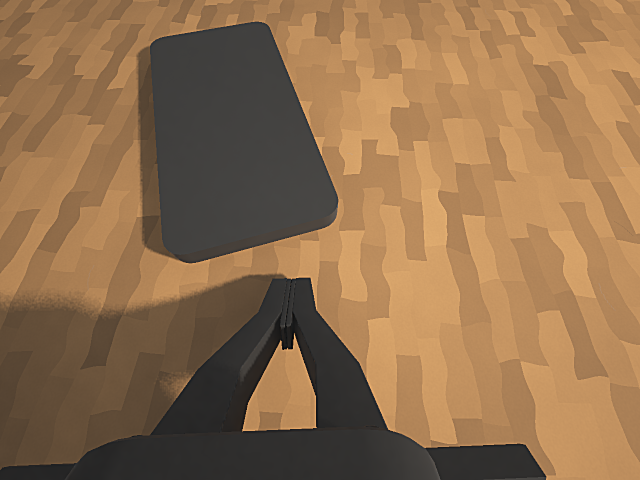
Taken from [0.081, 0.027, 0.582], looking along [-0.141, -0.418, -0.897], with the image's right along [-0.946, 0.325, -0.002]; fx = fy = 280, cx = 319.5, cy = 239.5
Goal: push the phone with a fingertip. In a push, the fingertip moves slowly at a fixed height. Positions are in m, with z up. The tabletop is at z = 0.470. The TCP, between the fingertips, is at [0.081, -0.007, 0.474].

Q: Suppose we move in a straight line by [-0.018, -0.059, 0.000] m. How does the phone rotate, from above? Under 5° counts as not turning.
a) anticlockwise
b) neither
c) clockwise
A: a

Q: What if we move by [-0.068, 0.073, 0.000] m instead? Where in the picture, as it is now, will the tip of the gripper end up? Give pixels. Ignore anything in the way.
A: [560, 431]
